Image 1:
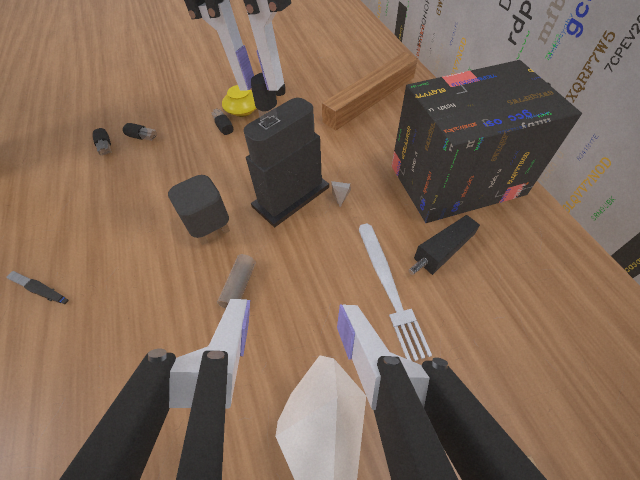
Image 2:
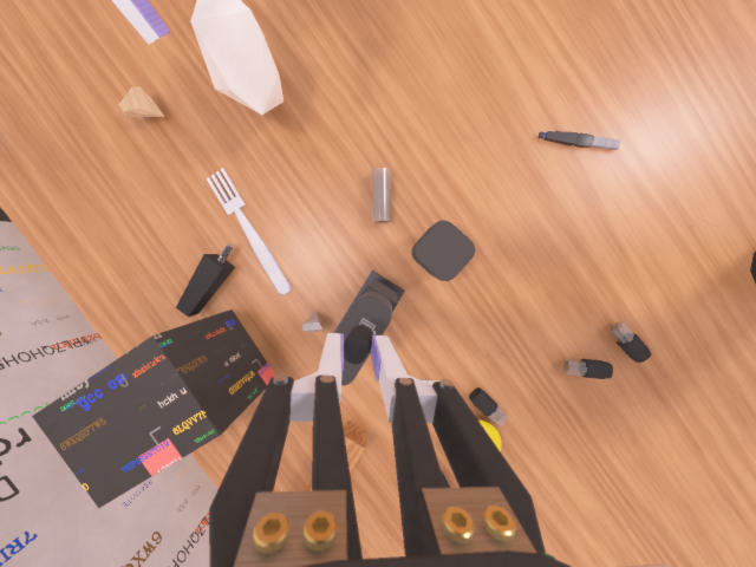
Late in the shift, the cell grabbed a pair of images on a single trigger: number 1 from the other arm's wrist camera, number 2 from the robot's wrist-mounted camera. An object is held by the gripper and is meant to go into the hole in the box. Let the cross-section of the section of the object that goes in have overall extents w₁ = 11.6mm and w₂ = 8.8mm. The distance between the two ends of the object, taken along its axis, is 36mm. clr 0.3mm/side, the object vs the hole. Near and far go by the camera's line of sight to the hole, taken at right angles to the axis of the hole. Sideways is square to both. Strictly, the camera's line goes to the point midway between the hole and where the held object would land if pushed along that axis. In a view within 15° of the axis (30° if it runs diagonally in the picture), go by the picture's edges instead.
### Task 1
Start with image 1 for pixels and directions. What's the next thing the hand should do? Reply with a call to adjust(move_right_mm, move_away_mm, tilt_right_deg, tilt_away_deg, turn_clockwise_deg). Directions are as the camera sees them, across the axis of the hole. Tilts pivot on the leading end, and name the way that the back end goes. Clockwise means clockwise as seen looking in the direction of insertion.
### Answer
adjust(0.0, 0.0, 0, 0, 2)
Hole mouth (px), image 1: (269, 122)
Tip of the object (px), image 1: (269, 122)
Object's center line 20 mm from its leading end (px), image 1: (265, 99)
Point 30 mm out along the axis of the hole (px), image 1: (263, 86)
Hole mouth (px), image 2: (363, 331)
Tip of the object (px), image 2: (363, 331)
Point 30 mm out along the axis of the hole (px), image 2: (357, 346)
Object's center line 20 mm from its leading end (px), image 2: (359, 341)
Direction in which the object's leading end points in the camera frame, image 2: [0.05, -0.10, 0.99]
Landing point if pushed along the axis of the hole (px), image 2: (363, 331)
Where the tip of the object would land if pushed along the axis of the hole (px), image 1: (269, 122)
